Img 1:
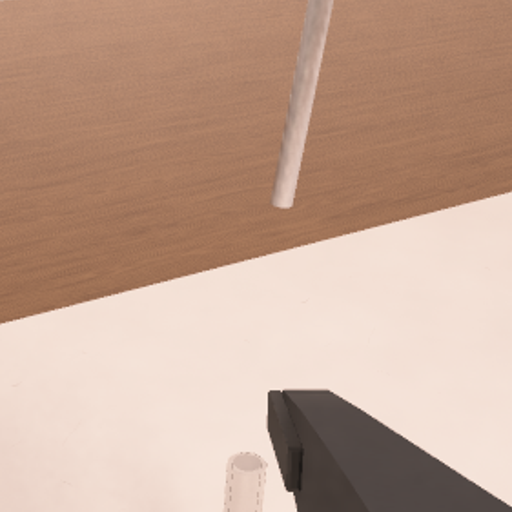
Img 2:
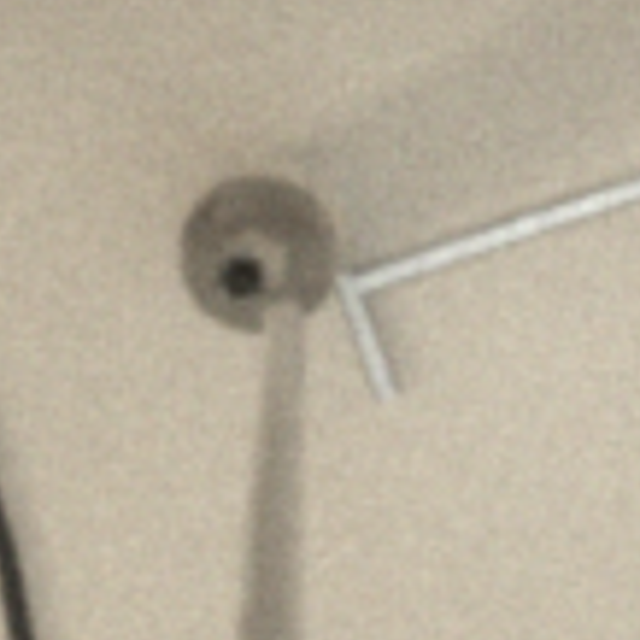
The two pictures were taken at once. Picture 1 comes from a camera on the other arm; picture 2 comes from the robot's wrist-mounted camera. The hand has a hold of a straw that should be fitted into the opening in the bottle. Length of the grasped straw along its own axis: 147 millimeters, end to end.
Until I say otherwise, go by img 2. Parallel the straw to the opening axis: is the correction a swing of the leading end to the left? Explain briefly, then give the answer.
Leading end at (284, 320)
50 mm back along its center line: (280, 413)
If it were straight, that would be at (262, 372)
The difference has a component of 16.9 px to the right
At about 9.73 px/mm, that's 16.9 / 9.73 = 1.7 mm
Its back end leans asin(1.7 / 50) = 2° that way, so its leading end points to the left
=> No
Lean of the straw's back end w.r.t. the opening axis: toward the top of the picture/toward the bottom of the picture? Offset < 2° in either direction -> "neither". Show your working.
Leading end at (284, 320)
50 mm back along its center line: (280, 413)
If it were straight, that would be at (262, 372)
The difference has a component of 41.6 px toward the bottom of the picture
At about 9.58 px/mm, that's 41.6 / 9.58 = 4.3 mm
Its back end leans asin(4.3 / 50) = 5° that way, so its leading end points toward the top of the picture
=> Down
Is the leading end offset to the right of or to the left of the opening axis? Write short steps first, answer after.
Leading end at (284, 320), opening at (241, 277)
Gap along the axis ≈ 65.8 mm
Pushed straight in, it lands at (303, 277)
Its miss has a component of 62.2 px to the right
Scale that way ≈ 6.25 px/mm
Offset = 62.2 / 6.25 = 10.0 mm
=> Right
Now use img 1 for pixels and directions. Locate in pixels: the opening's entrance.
(247, 462)
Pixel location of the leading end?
(281, 203)
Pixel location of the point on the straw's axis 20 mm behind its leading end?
(298, 116)
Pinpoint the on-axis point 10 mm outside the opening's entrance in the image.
(250, 429)
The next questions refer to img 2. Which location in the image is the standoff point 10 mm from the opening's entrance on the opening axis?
(236, 282)
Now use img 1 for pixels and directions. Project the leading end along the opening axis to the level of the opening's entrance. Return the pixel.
(257, 442)
